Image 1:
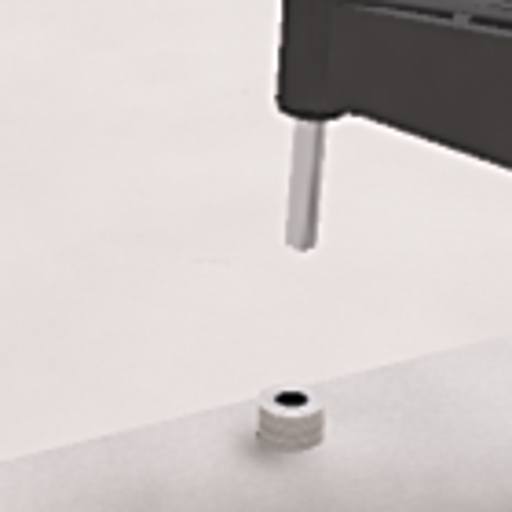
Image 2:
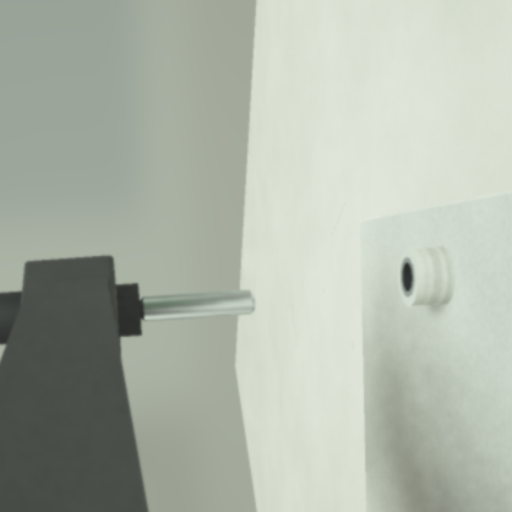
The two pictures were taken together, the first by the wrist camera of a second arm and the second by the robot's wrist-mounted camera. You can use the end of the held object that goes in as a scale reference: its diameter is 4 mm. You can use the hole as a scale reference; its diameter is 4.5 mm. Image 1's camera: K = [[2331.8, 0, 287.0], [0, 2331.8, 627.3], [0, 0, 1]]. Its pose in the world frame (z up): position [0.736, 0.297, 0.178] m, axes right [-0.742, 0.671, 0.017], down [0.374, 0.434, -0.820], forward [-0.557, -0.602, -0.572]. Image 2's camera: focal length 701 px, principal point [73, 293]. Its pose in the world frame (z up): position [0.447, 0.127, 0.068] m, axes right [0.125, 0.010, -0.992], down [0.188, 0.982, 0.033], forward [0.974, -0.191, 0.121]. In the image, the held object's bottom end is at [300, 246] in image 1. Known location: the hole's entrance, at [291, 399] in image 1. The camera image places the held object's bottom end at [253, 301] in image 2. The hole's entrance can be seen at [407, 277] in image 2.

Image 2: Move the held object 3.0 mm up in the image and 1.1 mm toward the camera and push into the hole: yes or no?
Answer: No. Tilt the held object's back end 2.0° up in the image and 2.6° away from the camera, pivoting on its tip. Then make that move, and guide it straight in.
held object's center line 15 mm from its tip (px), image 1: [310, 131]
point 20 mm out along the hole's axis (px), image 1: [294, 257]
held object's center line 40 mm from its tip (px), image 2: [4, 318]
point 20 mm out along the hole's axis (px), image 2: [273, 281]
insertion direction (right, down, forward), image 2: [0.99, -0.03, -0.12]
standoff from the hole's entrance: 23.0 mm
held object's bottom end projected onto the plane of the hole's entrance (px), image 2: [405, 296]
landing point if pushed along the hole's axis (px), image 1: [296, 411]

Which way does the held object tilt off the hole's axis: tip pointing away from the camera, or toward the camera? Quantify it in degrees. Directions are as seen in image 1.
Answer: away, 0.3°
